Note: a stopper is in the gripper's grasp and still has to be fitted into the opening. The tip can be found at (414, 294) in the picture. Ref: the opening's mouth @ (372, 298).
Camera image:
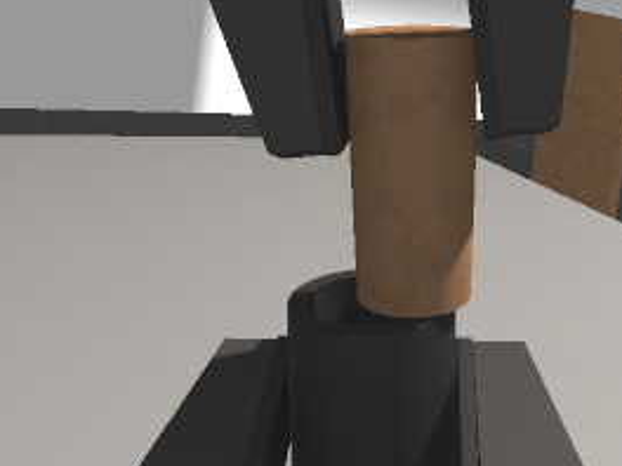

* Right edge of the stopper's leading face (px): (470, 292)
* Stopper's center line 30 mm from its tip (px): (412, 38)
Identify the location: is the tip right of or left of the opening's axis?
Right
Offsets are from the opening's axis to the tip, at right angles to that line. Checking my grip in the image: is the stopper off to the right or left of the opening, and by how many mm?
Right, 5 mm
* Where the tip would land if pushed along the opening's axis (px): (414, 299)
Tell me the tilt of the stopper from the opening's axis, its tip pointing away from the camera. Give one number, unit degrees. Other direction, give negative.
0
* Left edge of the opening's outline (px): (306, 300)
